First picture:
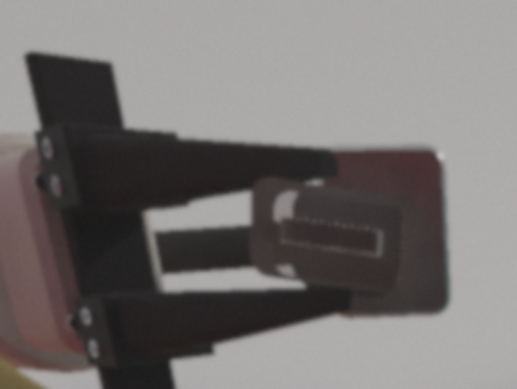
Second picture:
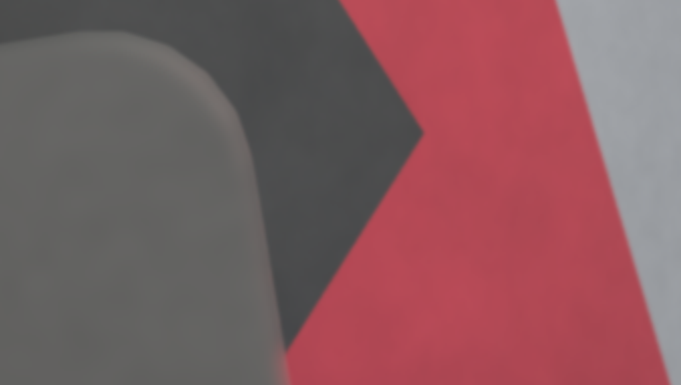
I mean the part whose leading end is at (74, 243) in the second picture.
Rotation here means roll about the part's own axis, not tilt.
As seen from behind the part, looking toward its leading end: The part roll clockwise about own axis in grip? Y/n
No
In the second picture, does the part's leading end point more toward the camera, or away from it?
Away
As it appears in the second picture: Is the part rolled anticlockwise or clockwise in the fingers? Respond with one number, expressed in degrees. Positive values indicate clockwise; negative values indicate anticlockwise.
-10
